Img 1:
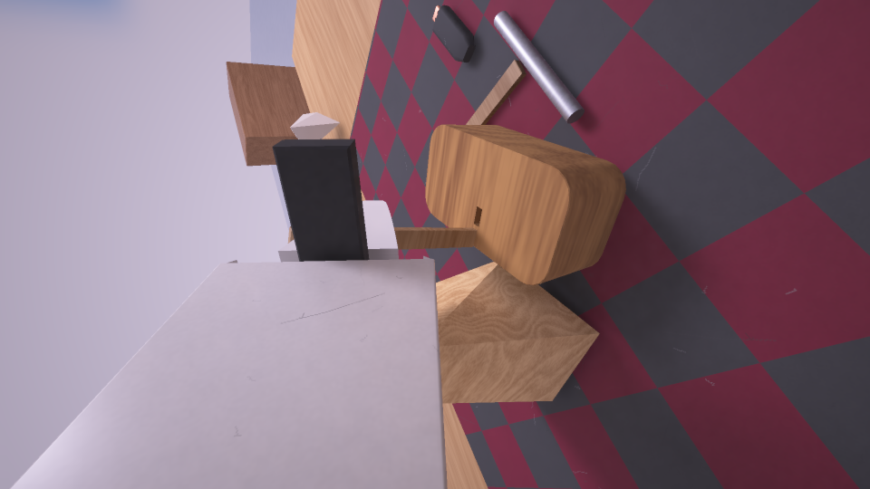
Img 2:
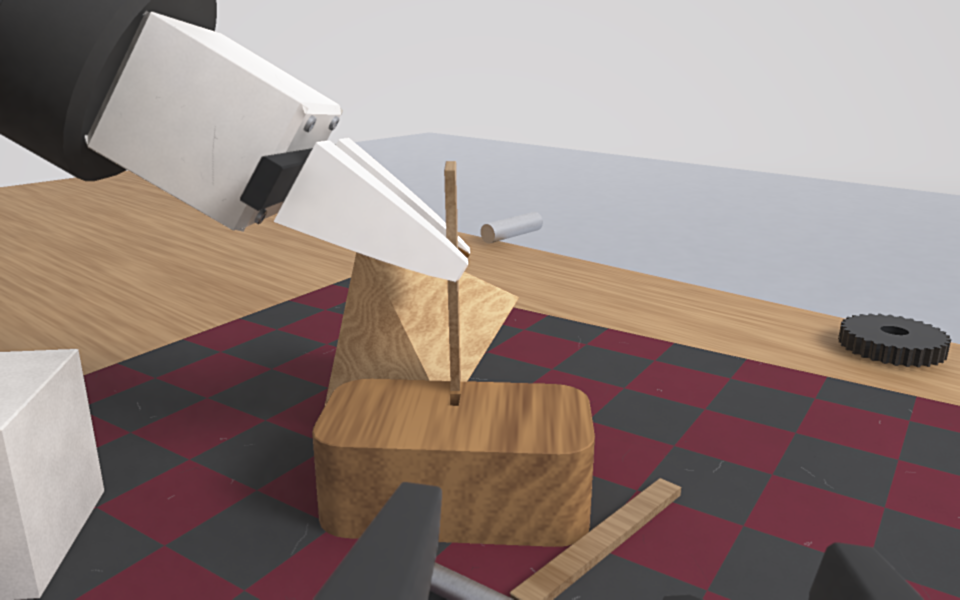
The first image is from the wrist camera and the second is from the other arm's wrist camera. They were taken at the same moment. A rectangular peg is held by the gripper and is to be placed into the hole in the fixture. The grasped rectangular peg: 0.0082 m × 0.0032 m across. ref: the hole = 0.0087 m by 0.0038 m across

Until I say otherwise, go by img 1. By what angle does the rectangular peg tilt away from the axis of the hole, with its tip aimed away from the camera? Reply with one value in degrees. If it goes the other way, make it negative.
+5

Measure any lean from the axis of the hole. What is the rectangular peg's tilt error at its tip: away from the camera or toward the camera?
The tip is off by 5° away from the camera.

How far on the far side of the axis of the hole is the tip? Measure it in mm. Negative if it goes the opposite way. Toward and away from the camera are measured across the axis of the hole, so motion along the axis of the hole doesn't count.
+5

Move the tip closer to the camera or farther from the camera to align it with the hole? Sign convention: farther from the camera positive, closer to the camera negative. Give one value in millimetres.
-5

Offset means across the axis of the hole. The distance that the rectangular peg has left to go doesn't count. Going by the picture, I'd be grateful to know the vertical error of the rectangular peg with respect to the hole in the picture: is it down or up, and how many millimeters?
Down, 9 mm

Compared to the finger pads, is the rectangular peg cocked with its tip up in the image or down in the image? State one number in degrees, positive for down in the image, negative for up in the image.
+16

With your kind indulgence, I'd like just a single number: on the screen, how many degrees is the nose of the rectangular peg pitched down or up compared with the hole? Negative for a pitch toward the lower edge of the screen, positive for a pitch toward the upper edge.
-8°

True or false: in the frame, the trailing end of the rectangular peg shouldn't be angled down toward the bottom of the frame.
False
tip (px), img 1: [473, 237]
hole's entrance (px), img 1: [477, 216]
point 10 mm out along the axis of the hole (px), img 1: [459, 219]
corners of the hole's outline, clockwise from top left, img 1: [476, 206], [482, 209], [478, 227], [473, 223]
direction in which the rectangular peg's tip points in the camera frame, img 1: [0.81, -0.02, 0.59]
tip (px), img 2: [455, 384]
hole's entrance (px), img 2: [454, 399]
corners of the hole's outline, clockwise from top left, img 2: [449, 393], [460, 394], [458, 405], [447, 405]
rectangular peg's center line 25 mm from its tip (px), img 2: [454, 323]
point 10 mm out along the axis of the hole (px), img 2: [453, 372]
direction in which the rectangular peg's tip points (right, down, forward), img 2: [0.01, 0.87, 0.49]
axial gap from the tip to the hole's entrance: 1 mm
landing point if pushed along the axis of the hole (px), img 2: [455, 386]
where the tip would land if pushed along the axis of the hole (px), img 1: [474, 237]

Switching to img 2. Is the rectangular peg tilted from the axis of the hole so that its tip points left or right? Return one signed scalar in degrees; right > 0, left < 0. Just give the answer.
+1
